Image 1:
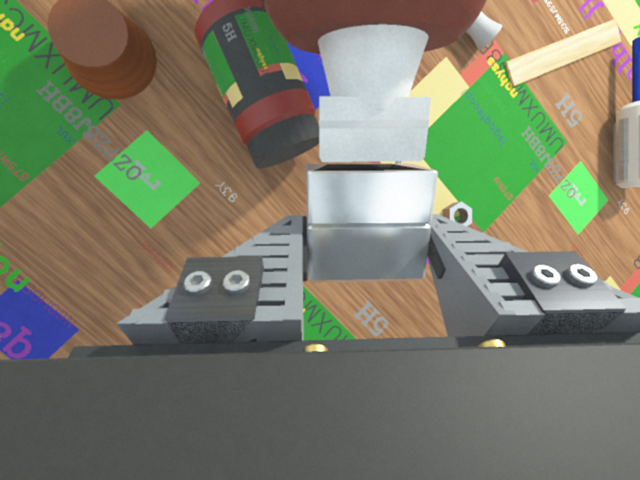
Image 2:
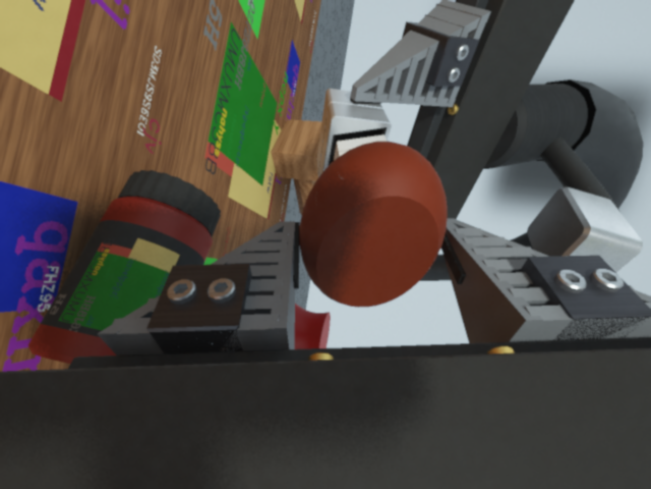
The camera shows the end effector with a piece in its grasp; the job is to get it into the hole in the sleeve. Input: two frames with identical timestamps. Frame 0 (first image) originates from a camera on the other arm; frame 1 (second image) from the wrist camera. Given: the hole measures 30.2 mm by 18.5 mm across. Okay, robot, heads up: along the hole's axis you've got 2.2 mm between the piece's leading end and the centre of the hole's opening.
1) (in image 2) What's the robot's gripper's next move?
It's lined up and straight, so slide it straight in.

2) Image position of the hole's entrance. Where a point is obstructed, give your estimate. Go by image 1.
(365, 166)

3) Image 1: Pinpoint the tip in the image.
(366, 159)

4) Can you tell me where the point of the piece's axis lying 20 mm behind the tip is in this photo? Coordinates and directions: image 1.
(369, 86)

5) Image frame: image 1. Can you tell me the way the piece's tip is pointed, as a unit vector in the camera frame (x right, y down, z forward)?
[0.00, 0.95, 0.33]

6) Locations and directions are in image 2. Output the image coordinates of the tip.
(353, 165)

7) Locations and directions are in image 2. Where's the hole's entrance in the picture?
(353, 162)

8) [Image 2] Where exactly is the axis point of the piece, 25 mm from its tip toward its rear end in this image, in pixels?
(361, 200)

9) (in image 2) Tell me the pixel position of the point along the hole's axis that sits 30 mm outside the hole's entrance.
(363, 205)

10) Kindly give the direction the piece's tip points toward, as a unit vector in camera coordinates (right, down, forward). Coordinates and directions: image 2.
[-0.04, -0.69, 0.73]

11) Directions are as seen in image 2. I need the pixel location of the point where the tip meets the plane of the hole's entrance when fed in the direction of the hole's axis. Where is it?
(353, 162)

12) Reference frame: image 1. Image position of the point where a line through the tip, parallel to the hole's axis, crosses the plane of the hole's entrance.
(365, 166)
